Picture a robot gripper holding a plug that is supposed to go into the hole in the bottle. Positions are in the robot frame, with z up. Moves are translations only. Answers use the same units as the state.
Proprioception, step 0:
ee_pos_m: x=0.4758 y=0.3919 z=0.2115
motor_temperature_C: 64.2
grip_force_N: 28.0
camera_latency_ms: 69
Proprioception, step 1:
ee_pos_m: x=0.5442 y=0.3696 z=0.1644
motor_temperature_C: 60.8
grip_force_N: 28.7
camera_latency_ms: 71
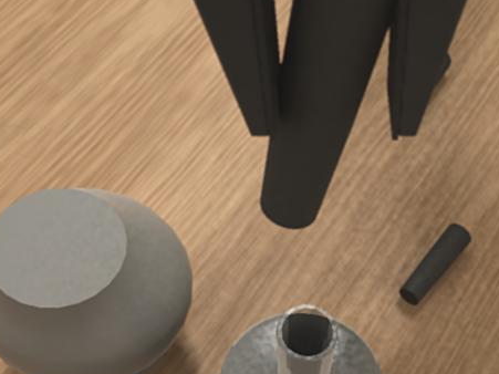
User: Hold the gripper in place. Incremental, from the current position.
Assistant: x=0.0000 y=0.0000 z=0.0000
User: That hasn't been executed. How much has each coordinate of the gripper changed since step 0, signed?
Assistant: x=0.0684 y=-0.0223 z=-0.0471
